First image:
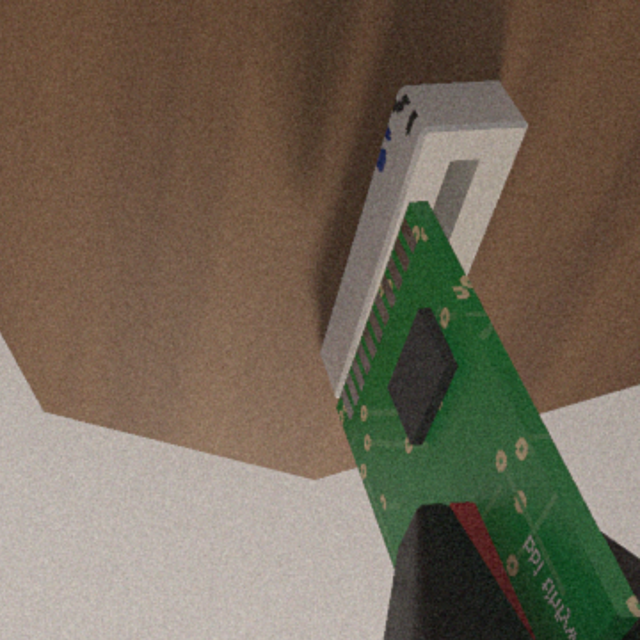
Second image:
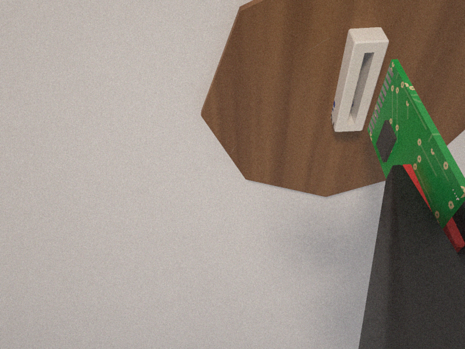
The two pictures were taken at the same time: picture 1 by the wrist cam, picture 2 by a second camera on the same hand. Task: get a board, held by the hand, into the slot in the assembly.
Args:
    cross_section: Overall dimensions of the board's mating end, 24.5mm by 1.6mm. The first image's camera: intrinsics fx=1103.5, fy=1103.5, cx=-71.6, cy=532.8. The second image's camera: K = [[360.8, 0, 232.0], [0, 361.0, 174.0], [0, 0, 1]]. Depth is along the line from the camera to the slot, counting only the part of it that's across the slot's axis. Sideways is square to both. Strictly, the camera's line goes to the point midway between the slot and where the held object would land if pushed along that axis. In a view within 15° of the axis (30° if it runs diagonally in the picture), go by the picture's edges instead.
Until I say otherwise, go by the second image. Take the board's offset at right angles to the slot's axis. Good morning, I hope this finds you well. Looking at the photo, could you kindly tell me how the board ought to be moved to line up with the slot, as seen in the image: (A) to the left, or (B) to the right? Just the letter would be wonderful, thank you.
A

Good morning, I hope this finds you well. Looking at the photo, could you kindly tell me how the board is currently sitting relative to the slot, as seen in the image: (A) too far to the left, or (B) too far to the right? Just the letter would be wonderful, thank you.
B

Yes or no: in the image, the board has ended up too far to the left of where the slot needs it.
No
